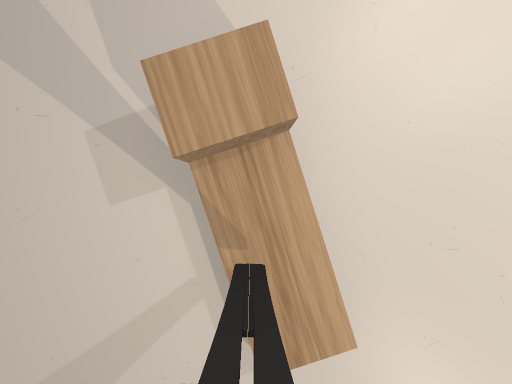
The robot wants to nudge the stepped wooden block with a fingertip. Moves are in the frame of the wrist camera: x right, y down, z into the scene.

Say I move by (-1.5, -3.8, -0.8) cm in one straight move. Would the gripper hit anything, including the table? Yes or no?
No

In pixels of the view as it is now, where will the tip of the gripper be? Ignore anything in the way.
(217, 191)

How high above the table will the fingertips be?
3.0 cm

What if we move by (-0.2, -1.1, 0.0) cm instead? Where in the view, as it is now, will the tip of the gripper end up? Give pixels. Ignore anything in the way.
(245, 245)

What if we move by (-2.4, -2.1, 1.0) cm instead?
(206, 223)

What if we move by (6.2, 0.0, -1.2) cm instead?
(384, 274)

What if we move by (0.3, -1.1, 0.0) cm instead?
(256, 244)

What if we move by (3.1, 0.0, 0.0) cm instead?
(310, 265)
